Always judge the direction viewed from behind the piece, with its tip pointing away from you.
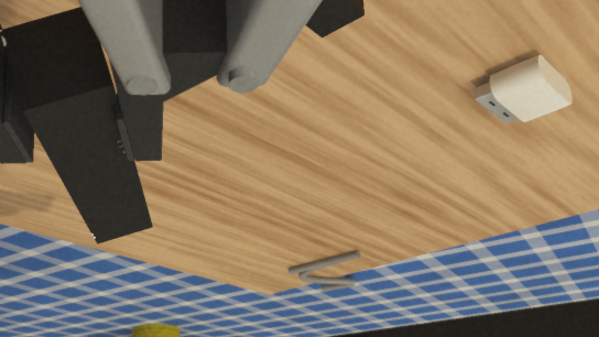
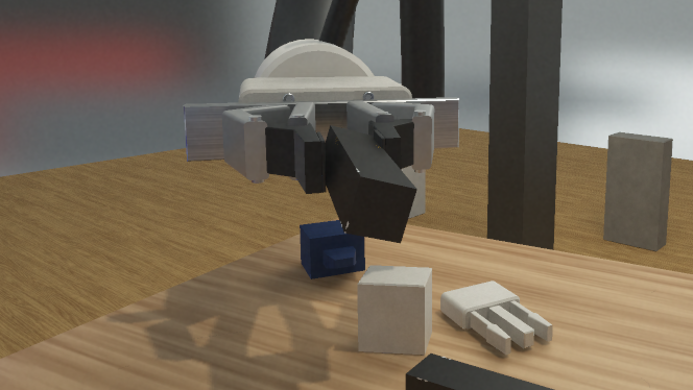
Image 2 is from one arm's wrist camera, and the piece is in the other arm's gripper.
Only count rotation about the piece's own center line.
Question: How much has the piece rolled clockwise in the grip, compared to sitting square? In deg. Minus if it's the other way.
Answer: -16.6
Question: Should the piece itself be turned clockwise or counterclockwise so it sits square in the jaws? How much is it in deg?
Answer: 16.6 deg clockwise
